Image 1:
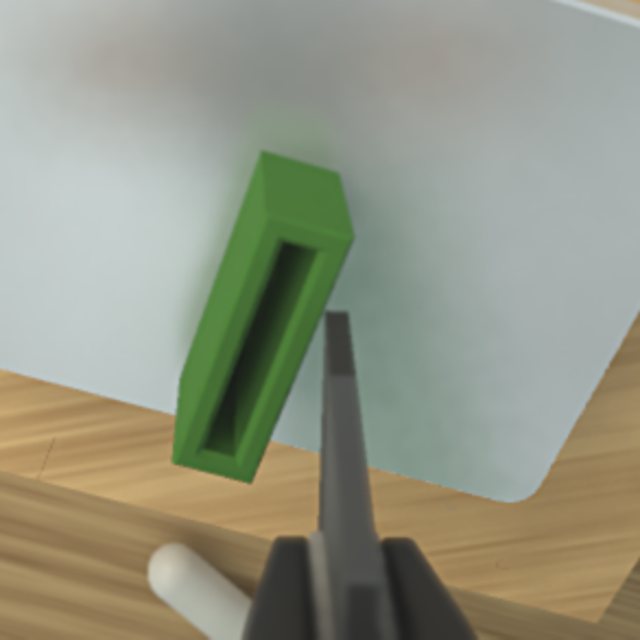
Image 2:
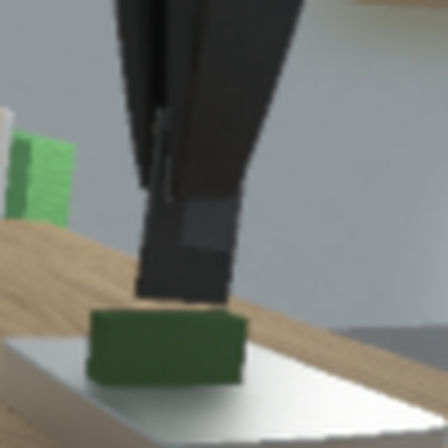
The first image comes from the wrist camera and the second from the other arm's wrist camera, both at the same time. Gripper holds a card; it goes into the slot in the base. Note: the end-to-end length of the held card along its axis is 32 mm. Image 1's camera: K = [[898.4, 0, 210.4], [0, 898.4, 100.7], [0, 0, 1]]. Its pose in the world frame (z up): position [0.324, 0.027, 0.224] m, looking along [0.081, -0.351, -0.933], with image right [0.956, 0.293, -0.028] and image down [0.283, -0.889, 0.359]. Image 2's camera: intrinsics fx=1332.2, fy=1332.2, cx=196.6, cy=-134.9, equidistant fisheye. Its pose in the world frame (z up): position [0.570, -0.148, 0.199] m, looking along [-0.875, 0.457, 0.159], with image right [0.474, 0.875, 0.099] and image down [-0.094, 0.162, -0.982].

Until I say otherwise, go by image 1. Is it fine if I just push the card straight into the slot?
No. Tilt the card's back end 3 degrees right and 7 degrees farther from the camera, pivoting on its leading end. Turn it 18 degrees clockwise, as seen from its back end. Move the card 6.5 mm left and 5.3 mm closer to the camera. Then slide it straight in.
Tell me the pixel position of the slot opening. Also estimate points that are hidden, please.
(257, 359)
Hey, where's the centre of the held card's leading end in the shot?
(332, 426)
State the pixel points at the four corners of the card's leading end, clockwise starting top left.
(324, 309), (348, 310), (339, 534), (317, 533)
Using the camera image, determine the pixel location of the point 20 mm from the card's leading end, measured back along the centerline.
(343, 591)
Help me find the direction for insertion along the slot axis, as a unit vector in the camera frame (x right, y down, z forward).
[0.03, -0.36, 0.93]
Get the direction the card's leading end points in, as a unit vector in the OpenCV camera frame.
[0.09, -0.25, 0.96]
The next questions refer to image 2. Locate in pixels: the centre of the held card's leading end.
(182, 303)
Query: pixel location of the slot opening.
(171, 313)
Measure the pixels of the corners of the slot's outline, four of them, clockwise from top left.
(108, 311), (223, 312), (232, 315), (116, 314)
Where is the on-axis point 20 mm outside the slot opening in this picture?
(181, 213)
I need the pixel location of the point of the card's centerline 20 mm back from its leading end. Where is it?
(196, 199)
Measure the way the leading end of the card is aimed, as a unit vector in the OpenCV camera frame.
[-0.13, 0.95, -0.28]
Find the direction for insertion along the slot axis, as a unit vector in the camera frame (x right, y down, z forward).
[-0.10, 0.98, -0.16]
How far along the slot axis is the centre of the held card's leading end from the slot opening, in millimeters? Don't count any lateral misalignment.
3.7 mm
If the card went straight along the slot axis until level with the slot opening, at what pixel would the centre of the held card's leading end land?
(180, 322)
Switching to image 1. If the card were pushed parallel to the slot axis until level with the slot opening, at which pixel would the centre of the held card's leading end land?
(328, 399)
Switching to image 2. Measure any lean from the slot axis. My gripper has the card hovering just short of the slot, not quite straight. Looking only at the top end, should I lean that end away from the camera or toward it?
Toward the camera.
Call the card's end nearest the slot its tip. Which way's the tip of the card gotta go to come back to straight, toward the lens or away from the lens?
Away
